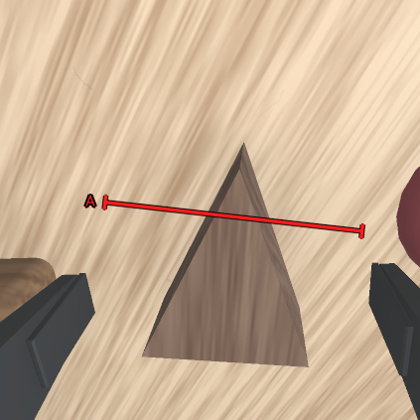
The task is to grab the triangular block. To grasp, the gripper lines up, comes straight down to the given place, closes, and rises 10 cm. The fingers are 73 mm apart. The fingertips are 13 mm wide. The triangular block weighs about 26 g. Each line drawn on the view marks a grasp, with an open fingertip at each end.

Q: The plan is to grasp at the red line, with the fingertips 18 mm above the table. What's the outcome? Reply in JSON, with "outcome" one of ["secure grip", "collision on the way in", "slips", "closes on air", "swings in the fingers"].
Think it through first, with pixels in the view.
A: Open fingertips: (105, 202) and (362, 231)
Way in: clear.
The fingers overlap it by 10 mm from their tips.
Width at the pads: 18 mm
Once gripped, the pads press on it about 20° from head-on.
Weight: about 26 g
Center of mass: (233, 277), 23 mm horizontally from the middle of where it's gripped
The pads can hold that.
Answer: {"outcome": "secure grip"}
